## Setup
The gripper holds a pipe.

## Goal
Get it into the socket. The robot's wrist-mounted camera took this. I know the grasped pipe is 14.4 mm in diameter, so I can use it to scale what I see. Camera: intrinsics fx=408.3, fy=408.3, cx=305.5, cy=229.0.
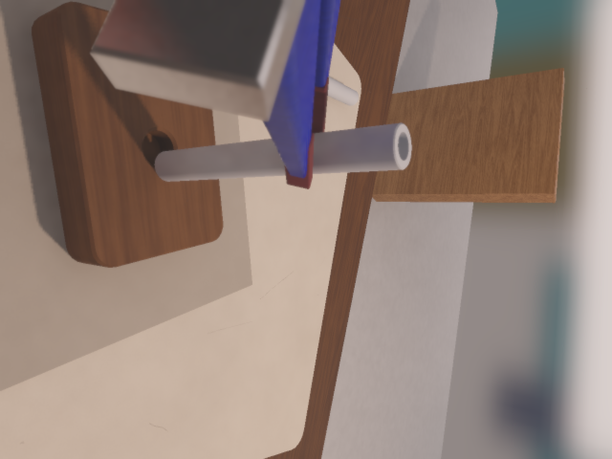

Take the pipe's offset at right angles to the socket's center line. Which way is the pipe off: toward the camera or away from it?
Away from the camera, 2 mm.
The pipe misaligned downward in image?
Yes
